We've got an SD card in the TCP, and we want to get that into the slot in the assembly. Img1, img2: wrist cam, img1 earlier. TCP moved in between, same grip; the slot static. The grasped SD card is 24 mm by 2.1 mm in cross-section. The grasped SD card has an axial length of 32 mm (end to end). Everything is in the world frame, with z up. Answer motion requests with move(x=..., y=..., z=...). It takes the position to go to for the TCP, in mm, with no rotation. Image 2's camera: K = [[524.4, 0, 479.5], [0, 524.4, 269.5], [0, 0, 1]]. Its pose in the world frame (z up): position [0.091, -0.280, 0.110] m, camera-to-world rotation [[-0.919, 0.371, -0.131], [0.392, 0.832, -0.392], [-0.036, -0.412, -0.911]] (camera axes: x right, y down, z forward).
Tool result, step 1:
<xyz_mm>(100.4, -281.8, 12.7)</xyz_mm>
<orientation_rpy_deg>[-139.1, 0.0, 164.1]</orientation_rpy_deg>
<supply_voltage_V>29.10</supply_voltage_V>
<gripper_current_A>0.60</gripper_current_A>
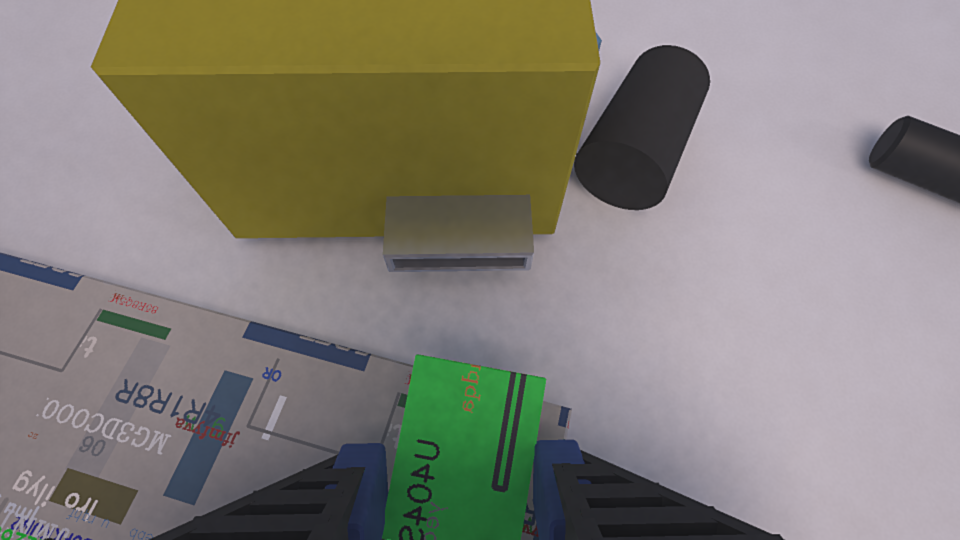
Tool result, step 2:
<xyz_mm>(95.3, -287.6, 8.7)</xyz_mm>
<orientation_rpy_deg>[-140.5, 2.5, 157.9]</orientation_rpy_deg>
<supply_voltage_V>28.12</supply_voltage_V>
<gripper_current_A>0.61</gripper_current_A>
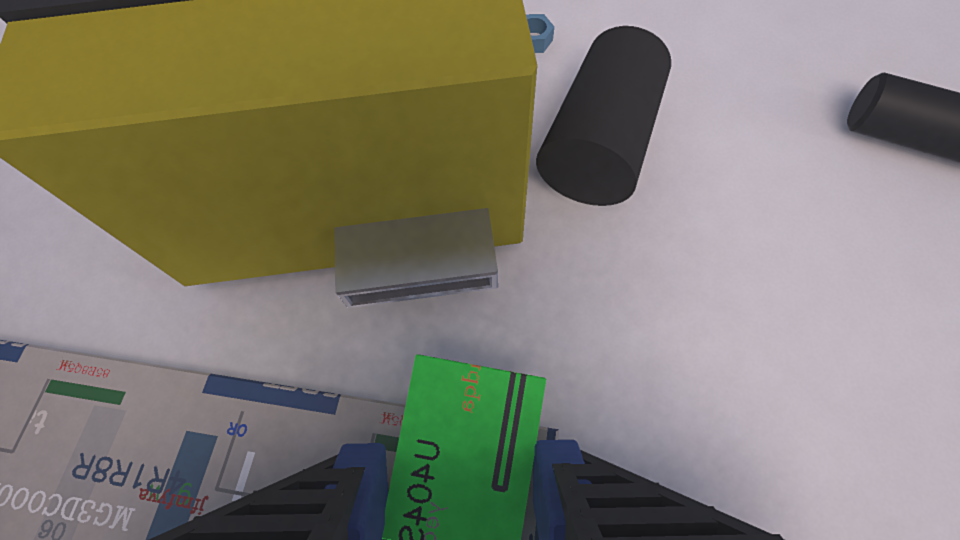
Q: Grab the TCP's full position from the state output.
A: (95.3, -287.6, 8.7)
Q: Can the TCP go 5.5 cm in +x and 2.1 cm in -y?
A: move(x=150.3, y=-308.6, z=8.7)
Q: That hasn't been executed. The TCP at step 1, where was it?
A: (100.4, -281.8, 12.7)
